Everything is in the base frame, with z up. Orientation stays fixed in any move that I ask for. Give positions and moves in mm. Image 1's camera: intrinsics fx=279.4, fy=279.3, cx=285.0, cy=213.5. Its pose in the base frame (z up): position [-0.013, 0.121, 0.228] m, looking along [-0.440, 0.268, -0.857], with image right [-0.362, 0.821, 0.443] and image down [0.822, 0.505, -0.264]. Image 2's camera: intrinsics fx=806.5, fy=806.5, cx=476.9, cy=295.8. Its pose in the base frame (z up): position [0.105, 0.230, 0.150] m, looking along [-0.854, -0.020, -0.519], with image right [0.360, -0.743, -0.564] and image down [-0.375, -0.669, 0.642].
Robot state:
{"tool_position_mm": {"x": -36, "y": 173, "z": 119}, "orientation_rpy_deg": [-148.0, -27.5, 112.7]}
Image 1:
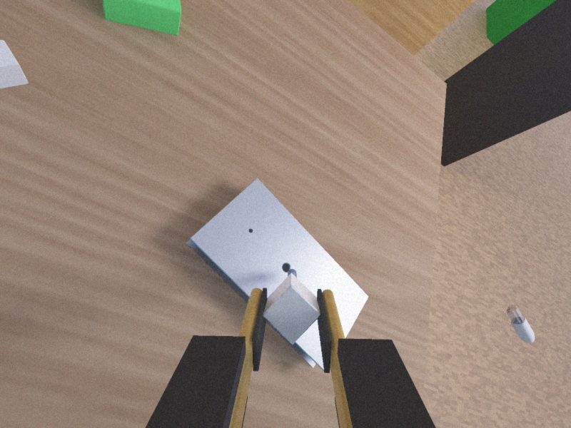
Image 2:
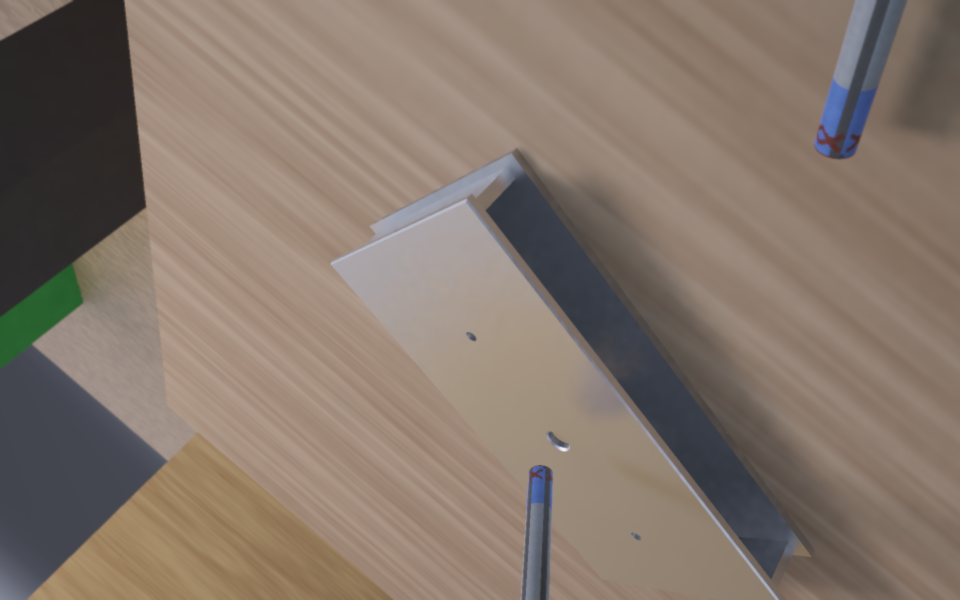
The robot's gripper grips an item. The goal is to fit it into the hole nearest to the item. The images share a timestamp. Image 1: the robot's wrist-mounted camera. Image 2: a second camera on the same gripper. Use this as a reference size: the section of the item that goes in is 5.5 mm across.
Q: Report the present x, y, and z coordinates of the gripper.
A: {"x": -36, "y": 173, "z": 119}
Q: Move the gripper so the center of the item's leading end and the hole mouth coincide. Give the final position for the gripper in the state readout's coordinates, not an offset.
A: {"x": -41, "y": 173, "z": 107}
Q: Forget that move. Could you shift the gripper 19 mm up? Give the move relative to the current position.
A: {"x": 0, "y": 0, "z": 19}
